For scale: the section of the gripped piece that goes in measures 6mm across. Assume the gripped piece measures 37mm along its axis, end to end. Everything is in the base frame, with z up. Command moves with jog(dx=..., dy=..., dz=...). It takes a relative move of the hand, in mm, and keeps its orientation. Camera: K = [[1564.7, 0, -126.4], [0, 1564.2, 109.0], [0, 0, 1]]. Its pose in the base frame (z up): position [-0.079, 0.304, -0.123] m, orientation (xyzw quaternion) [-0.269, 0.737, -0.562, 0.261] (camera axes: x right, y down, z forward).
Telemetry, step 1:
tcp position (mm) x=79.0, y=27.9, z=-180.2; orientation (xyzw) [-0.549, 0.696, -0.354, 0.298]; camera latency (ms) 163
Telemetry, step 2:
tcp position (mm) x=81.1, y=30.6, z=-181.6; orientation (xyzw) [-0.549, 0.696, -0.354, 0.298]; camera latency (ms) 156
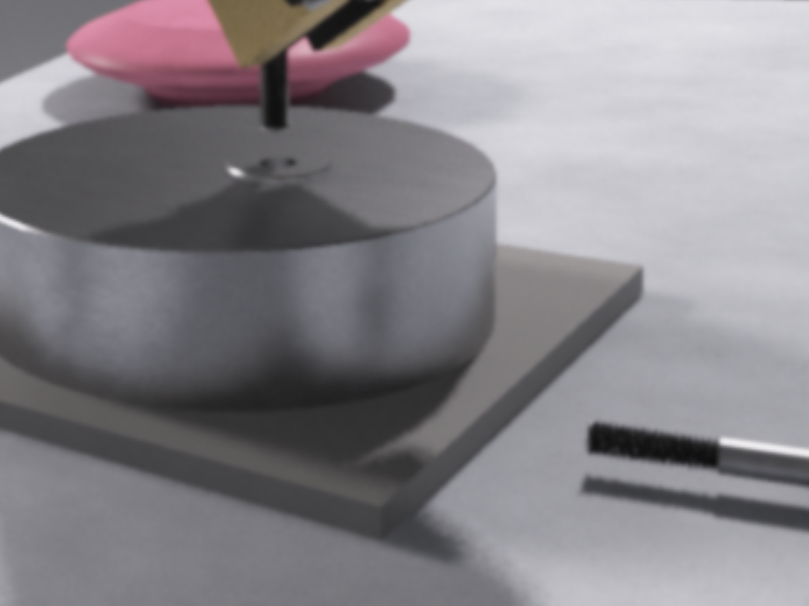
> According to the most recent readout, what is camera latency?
156 ms
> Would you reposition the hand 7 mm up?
jog(dx=0.0, dy=0.0, dz=7.0)
